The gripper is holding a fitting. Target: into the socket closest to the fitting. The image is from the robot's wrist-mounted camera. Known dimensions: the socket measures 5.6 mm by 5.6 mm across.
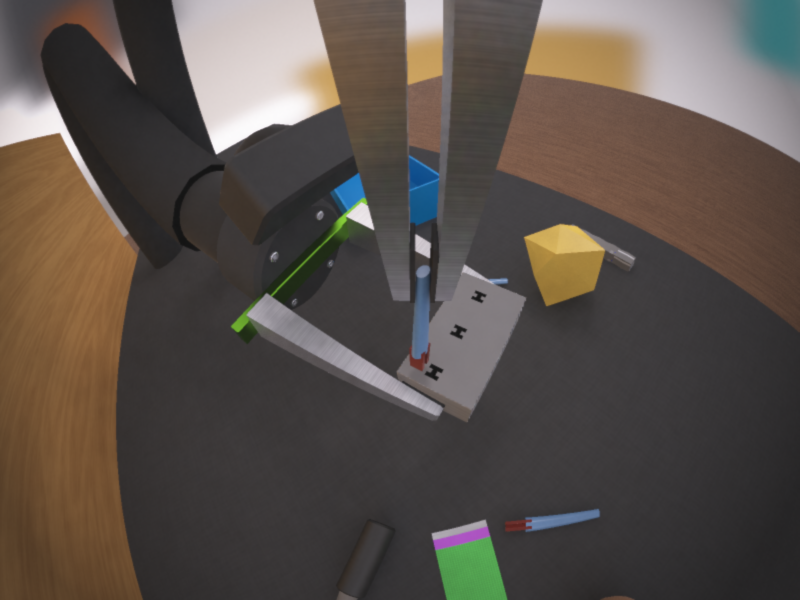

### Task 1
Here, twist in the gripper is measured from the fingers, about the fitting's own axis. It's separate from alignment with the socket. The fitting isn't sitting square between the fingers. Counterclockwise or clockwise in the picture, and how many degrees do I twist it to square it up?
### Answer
Counterclockwise, 29°
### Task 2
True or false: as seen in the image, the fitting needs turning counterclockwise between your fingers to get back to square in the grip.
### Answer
True
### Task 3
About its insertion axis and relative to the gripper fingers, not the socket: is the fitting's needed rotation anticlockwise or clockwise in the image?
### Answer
anticlockwise
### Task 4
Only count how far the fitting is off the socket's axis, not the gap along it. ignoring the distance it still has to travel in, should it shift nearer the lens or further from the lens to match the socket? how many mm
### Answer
nearer the lens, 3 mm
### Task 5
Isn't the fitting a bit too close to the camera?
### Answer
No
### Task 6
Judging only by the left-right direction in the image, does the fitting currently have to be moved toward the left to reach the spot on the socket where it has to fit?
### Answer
No
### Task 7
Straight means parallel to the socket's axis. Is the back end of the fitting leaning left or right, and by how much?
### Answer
Right, 3°
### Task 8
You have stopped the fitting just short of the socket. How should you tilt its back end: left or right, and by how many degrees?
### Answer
Left, 3°
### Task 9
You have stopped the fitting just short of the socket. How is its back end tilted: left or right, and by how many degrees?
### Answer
Right, 3°
